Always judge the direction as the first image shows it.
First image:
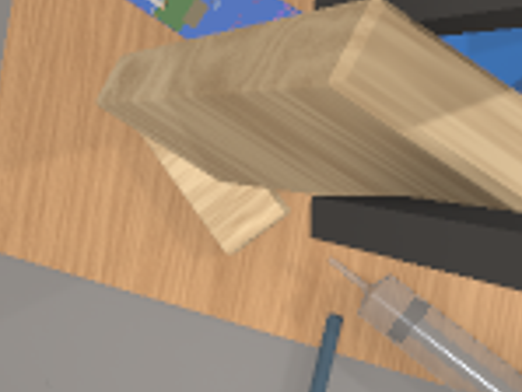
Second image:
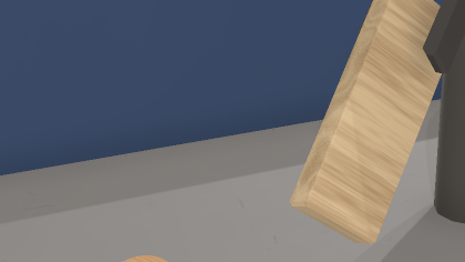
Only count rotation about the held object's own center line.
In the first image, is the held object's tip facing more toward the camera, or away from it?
Away
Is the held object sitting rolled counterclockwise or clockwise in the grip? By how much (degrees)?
30° clockwise
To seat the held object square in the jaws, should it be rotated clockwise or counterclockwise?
Counterclockwise
